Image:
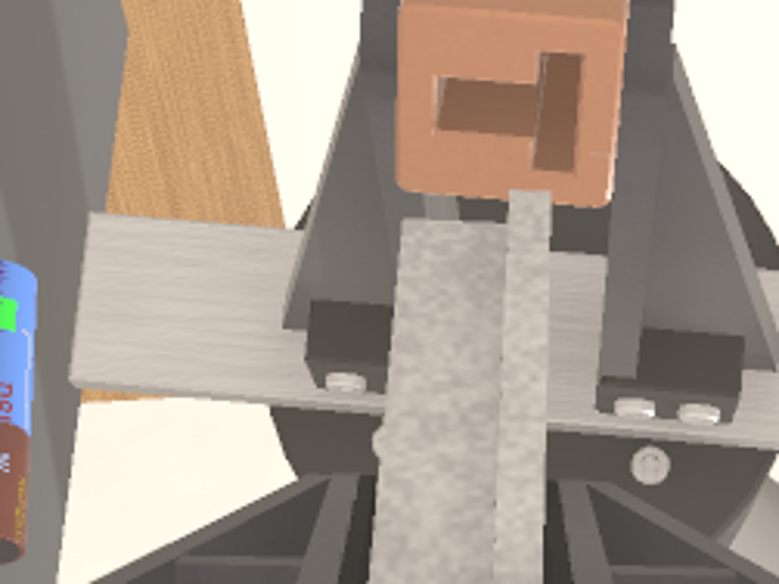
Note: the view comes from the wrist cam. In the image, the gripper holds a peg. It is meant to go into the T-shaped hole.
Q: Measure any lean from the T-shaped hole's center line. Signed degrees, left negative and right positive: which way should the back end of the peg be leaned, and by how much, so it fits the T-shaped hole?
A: -3°
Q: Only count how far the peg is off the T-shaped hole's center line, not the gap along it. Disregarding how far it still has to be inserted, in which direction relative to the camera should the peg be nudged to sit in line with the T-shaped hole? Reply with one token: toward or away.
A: toward
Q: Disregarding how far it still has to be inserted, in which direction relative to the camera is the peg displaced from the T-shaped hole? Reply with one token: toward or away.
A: away
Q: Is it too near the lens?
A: No
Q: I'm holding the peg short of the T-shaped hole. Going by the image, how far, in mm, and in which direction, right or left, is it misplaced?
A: 1 mm, left
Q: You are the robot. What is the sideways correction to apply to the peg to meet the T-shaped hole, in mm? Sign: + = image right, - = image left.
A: +1 mm
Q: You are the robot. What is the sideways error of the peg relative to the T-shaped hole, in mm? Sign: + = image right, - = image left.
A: -1 mm
